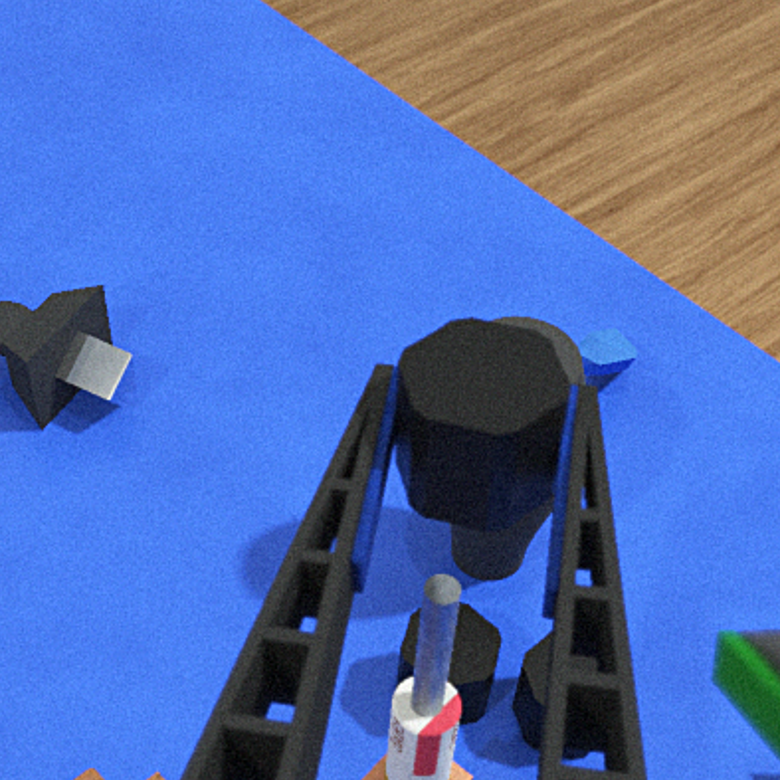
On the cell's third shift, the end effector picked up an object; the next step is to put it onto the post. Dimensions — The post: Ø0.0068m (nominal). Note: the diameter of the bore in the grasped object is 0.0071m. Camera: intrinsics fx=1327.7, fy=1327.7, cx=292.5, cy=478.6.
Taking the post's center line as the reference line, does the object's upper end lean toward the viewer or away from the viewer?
Away

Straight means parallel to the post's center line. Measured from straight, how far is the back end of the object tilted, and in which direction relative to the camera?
3°, away from the camera

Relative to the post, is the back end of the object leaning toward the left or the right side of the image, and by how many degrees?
Toward the left side, 2 degrees

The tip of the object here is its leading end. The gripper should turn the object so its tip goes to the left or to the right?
So the tip goes to the left.

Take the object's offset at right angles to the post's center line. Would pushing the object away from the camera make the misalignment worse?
Yes

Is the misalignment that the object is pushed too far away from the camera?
Yes

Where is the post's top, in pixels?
(442, 589)

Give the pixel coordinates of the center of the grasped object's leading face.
(474, 473)

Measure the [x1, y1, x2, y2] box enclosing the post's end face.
[424, 574, 461, 604]

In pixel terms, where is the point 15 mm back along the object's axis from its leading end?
(480, 409)

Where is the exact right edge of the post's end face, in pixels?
(461, 591)

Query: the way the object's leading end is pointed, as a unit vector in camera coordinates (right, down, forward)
[0.04, 0.69, 0.73]

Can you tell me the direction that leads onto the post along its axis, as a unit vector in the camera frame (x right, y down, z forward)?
[0.01, 0.64, 0.77]

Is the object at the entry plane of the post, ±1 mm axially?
No

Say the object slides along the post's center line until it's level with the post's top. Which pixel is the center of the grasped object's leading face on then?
(460, 563)
